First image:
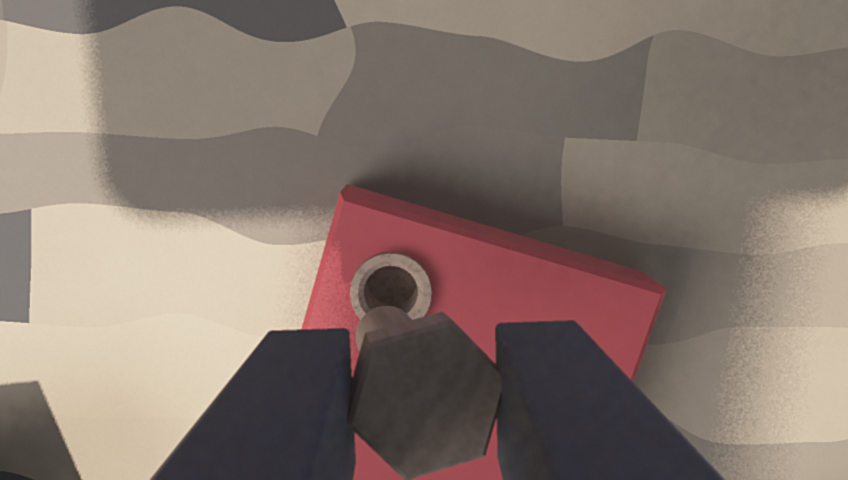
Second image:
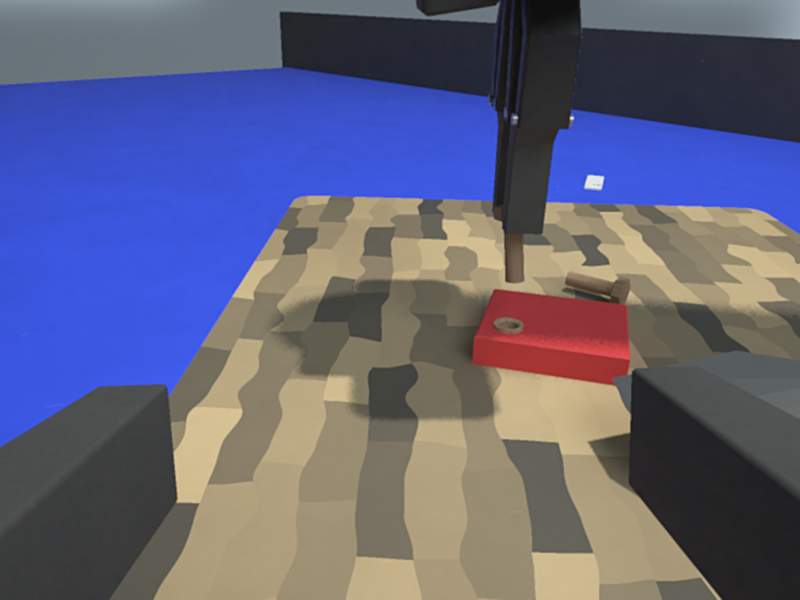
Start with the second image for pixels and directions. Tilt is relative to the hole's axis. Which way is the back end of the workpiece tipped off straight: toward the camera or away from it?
The back end is tipped away from the camera.

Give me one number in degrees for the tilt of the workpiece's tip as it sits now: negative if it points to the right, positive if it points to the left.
-7°

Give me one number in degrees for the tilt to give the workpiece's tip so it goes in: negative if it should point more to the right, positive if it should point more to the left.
+7°

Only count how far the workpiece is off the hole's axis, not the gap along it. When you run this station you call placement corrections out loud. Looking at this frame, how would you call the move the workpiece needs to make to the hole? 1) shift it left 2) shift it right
1

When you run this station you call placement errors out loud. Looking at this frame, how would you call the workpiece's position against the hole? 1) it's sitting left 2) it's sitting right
2
